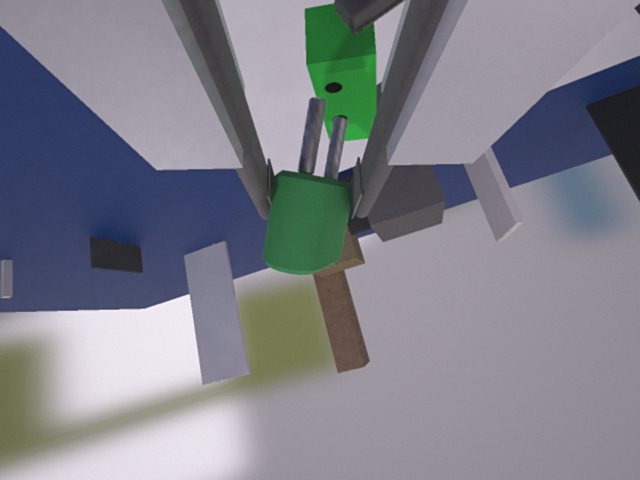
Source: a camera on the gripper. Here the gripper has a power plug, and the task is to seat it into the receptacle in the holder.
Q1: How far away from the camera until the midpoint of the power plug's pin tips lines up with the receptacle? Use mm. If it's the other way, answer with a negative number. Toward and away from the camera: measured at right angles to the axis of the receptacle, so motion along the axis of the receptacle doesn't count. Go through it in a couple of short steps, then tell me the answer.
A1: Leading end at [330, 109], receptacle at [337, 104]
Gap along the axis ≈ 11.6 mm
Pushed straight in, it lands at [329, 72]
Its miss has a component of 33.1 px nearer to the camera
Scale that way ≈ 1.95 px/mm
Offset = 33.1 / 1.95 = 17.0 mm
Answer: 17.0
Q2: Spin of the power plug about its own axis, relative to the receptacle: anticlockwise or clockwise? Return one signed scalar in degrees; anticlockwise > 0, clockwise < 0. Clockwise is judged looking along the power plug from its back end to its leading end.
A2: 11
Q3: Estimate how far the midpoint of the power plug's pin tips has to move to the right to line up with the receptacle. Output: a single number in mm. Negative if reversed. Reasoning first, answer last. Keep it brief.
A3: Leading end at [330, 109], receptacle at [337, 104]
Gap along the axis ≈ 11.6 mm
Pushed straight in, it lands at [329, 72]
Its miss has a component of 6.4 px to the left
Scale that way ≈ 3.24 px/mm
Offset = 6.4 / 3.24 = 2.0 mm
Answer: 2.0
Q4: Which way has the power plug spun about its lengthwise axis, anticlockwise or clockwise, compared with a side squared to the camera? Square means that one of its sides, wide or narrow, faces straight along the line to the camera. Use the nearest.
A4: Anticlockwise
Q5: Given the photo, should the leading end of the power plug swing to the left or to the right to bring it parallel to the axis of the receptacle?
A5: Left
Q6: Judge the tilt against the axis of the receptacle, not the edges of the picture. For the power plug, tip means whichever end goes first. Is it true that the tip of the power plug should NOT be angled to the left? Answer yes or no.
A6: no
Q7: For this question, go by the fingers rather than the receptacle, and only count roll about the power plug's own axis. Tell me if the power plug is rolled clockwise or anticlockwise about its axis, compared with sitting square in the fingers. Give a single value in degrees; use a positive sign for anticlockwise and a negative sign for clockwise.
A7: 23
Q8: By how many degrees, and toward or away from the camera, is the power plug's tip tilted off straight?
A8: 18 degrees, toward the camera.
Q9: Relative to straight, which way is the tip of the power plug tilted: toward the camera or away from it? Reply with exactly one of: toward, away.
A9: toward
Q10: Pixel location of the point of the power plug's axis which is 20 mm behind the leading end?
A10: [318, 180]
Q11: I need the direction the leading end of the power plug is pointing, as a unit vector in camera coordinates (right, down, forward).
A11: [0.17, -0.97, -0.14]
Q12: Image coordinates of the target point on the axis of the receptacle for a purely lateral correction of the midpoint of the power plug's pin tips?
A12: [338, 137]
